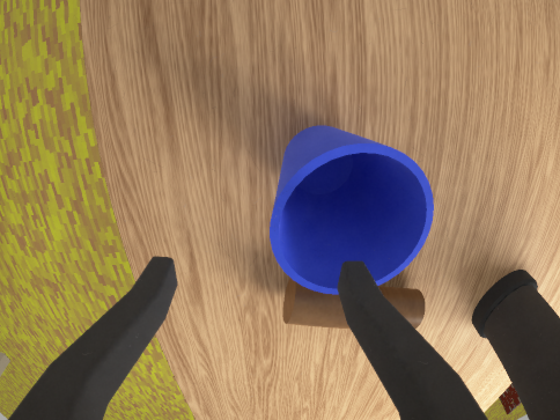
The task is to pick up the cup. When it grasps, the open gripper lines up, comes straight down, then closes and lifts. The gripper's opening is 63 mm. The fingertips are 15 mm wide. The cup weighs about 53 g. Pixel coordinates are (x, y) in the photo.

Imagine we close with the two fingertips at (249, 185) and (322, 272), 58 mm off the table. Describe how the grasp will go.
It slips out as the fingers close.
